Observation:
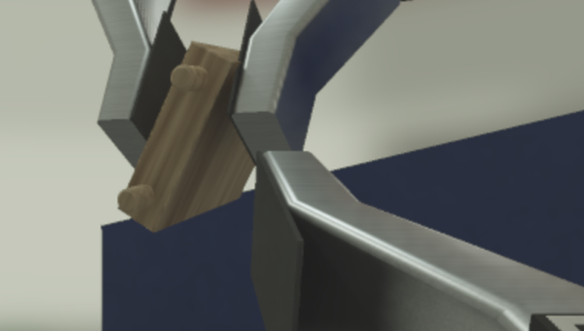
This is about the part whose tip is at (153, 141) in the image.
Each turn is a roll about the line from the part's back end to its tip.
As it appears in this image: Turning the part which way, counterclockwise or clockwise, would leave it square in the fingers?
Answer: Counterclockwise
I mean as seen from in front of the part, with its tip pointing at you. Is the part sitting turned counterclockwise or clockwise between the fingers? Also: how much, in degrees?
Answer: Clockwise, 30 degrees
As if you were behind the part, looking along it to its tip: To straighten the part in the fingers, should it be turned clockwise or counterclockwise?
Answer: Clockwise
